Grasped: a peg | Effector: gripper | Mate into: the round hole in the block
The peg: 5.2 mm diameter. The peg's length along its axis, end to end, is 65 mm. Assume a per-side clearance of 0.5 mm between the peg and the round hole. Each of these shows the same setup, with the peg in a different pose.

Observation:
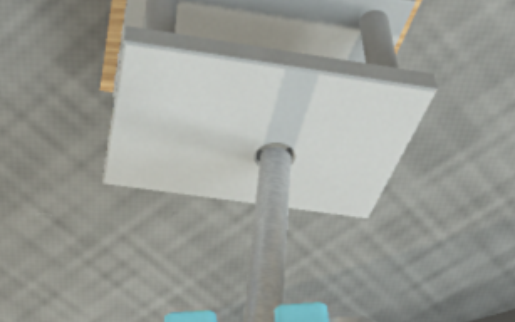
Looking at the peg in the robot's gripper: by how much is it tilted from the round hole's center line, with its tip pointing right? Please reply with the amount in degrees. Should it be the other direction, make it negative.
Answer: 5.1
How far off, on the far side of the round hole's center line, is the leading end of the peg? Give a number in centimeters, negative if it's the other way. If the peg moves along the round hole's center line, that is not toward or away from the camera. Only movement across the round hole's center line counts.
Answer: -0.01
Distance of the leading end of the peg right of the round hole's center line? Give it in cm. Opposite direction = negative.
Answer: 0.01
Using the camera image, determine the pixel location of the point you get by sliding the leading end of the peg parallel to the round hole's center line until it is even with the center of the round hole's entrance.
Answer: [275, 156]
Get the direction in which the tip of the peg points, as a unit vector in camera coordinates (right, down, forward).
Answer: [0.12, -0.65, 0.75]

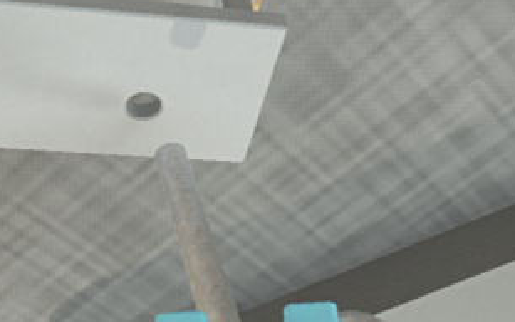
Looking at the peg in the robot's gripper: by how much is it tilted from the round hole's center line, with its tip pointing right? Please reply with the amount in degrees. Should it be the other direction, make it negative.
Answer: -8.1
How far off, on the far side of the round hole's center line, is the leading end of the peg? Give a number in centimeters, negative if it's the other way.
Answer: 0.03
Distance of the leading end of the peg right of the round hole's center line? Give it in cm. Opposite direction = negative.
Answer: 0.38
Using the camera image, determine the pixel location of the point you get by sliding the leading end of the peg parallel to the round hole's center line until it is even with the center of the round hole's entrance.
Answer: [166, 106]
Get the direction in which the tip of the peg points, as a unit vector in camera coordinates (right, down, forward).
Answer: [-0.23, -0.68, 0.69]
